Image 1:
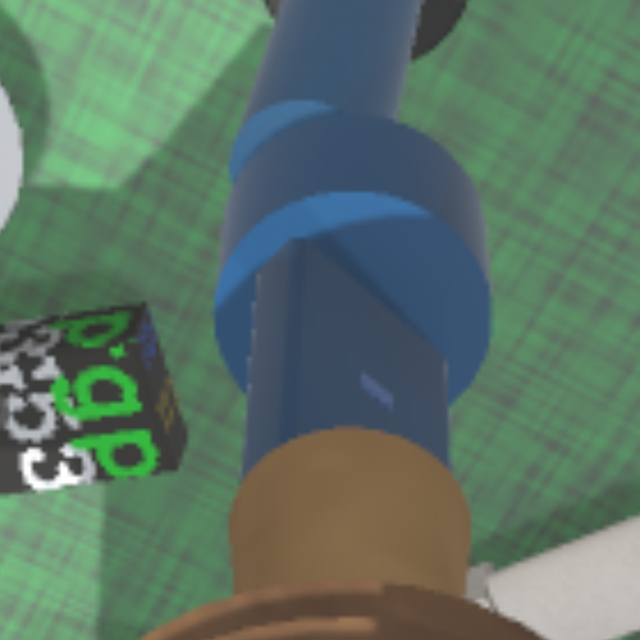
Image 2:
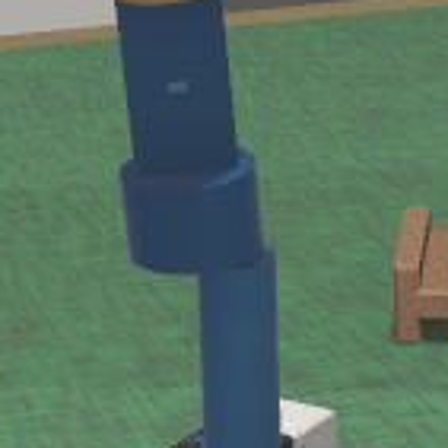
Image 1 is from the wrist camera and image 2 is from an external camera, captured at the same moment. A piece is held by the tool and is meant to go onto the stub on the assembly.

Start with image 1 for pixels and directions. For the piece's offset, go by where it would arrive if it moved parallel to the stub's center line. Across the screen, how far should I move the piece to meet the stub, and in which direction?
4 mm to the left

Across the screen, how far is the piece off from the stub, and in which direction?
4 mm to the right

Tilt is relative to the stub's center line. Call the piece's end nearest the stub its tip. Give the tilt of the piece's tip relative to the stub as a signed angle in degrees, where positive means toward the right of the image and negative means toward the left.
-5°

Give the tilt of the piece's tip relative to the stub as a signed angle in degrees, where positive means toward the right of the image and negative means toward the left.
-5°

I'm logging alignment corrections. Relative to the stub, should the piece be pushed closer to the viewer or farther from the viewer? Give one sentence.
It should be pushed closer to the viewer.

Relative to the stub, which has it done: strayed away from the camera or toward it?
away

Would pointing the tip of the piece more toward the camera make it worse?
No

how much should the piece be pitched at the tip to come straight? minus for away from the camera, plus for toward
+2°
